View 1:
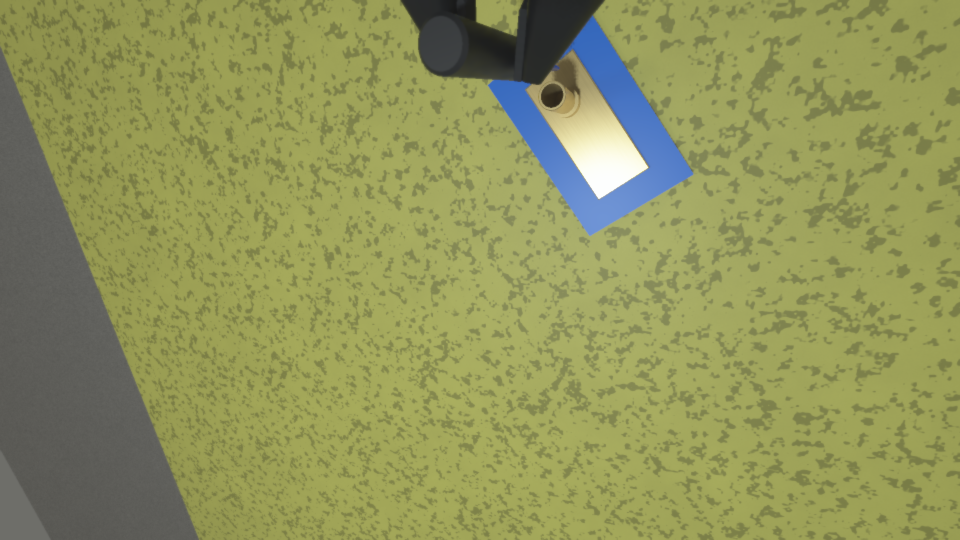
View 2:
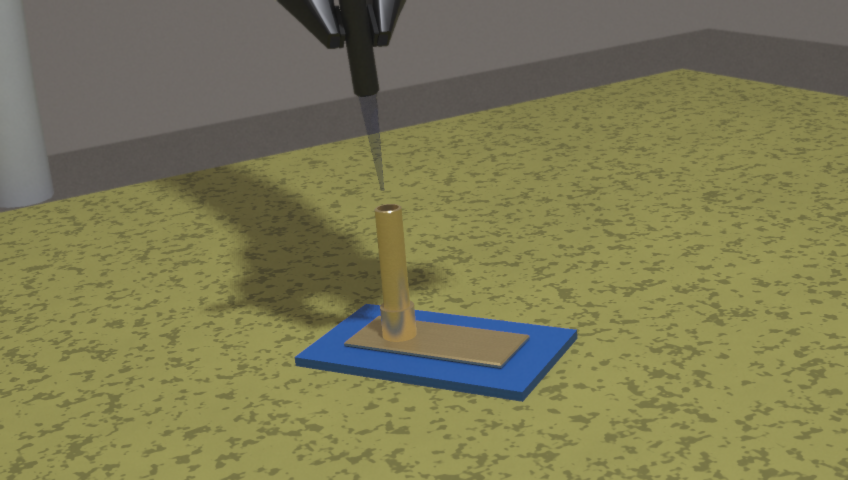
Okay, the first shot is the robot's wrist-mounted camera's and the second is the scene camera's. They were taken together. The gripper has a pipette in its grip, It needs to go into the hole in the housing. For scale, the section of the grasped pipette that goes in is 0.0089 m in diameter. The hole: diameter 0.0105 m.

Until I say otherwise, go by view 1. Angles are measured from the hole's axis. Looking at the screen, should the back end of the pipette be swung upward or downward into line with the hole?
upward
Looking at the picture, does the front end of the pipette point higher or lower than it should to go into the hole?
higher
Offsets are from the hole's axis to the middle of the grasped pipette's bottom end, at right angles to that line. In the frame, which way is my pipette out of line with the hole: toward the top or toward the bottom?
top
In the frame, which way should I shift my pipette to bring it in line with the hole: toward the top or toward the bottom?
bottom
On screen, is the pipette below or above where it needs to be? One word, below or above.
above
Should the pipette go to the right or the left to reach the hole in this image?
The left
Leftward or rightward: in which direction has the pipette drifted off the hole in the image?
Rightward
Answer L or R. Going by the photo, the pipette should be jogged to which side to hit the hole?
L
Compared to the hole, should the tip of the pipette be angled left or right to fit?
Left.
